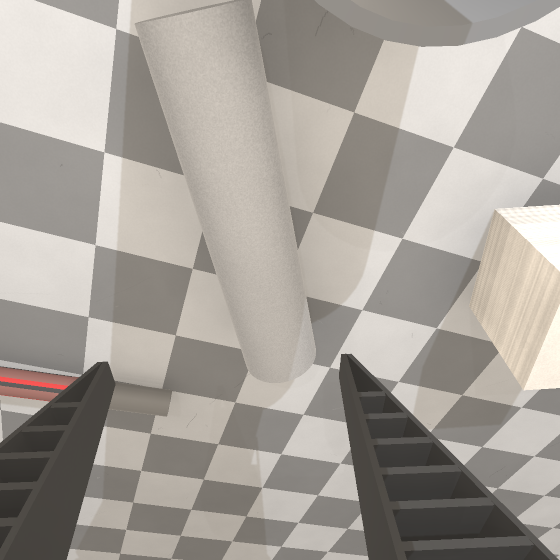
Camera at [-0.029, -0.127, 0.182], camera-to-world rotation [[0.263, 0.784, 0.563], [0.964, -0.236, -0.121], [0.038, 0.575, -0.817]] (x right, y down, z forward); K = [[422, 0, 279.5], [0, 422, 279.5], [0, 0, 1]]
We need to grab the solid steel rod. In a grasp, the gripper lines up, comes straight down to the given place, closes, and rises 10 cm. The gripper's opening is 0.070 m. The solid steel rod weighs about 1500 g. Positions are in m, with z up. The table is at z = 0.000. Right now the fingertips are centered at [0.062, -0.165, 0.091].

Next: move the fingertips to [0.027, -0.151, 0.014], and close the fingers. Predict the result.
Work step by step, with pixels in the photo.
Open fingertips: [156, 166] and [328, 163]
Their height above the table: 0.014 m
Way in: clear.
The fingers overlap it by 0.024 m from their tips.
Width at the pads: 0.040 m
Once gripped, the pads press on it about 10° from head-on.
Weight: about 1500 g
Center of mass: [247, 225], 0.026 m horizontally from the middle of where it's gripped
That's more twist than the pads can resist.
Answer: It swings in the fingers, since they grip too far from its center of mass.

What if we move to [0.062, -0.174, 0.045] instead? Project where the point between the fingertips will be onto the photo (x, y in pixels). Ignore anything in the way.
[212, 287]

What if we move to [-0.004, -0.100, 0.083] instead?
[411, 77]
